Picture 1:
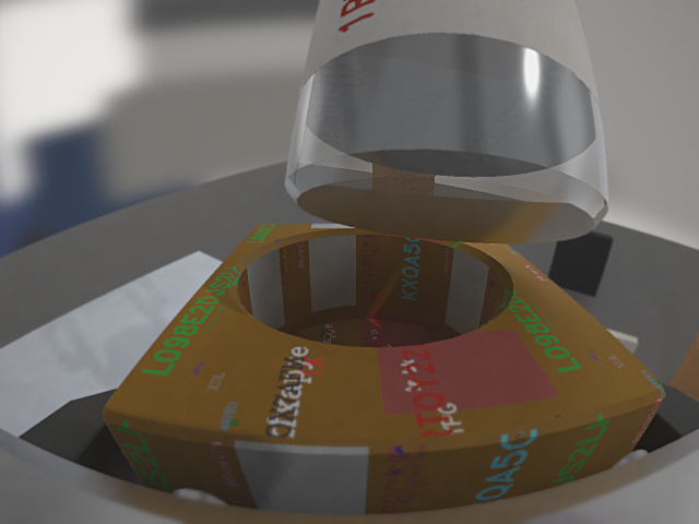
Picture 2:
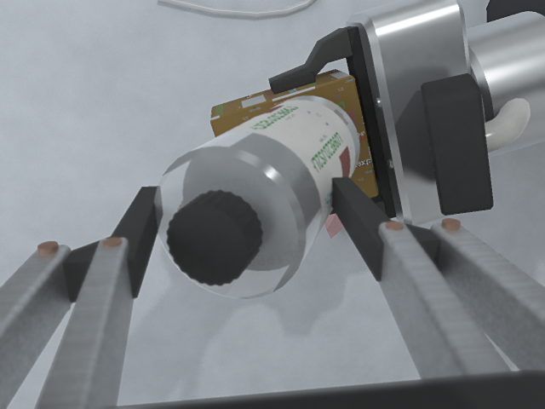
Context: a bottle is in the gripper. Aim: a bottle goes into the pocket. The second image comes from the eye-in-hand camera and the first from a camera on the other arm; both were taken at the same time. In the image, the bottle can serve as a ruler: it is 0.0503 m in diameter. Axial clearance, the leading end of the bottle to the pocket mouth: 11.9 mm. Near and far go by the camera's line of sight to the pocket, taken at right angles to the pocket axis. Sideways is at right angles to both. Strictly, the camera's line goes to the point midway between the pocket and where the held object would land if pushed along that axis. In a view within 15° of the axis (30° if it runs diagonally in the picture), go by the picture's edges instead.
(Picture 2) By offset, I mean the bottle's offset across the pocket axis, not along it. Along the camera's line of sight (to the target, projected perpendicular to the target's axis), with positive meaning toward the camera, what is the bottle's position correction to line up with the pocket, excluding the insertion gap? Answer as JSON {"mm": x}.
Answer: {"mm": -7.7}

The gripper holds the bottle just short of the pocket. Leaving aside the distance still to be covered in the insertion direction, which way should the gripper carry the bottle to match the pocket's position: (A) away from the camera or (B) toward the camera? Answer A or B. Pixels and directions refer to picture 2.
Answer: A
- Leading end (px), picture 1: (445, 222)
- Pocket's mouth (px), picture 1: (371, 265)
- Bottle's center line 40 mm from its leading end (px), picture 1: (449, 25)
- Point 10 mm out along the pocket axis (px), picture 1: (372, 215)
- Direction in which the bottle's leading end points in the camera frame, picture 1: [-0.11, 0.99, -0.06]
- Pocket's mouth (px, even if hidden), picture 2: (290, 166)
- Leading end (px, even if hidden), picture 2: (309, 146)
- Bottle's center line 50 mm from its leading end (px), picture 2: (279, 175)
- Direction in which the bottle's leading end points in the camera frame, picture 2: [0.32, -0.34, 0.89]
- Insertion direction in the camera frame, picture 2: [-0.10, -0.35, 0.93]
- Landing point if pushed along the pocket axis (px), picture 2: (305, 140)
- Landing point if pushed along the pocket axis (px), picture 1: (438, 290)
